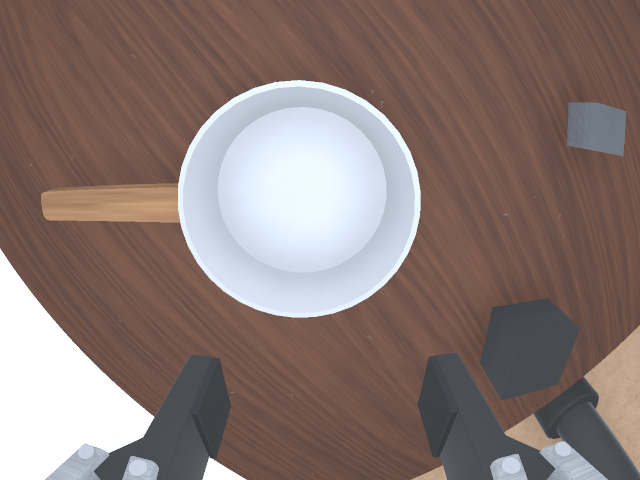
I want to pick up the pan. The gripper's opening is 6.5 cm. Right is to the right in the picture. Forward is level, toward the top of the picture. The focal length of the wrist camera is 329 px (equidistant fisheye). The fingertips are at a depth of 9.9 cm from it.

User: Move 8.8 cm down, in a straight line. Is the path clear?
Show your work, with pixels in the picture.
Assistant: Path of the gripper's tip: [324, 386] to [323, 271]
Height above the table: 14.6 cm to 5.9 cm
Nothing is in the way.
Answer: Yes.

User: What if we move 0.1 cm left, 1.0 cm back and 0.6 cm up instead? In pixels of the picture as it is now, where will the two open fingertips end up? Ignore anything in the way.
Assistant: [224, 416] and [418, 415]

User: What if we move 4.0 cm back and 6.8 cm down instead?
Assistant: [265, 349] and [381, 348]

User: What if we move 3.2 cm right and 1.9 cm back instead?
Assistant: [322, 422] and [489, 406]

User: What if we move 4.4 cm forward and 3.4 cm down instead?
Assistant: [234, 224] and [413, 223]

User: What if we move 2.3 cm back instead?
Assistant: [236, 424] and [411, 423]

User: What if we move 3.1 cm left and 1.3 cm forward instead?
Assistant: [134, 345] and [328, 356]

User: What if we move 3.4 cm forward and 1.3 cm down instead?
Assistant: [221, 275] and [428, 273]

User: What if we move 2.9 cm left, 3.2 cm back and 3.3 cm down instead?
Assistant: [195, 378] and [331, 384]
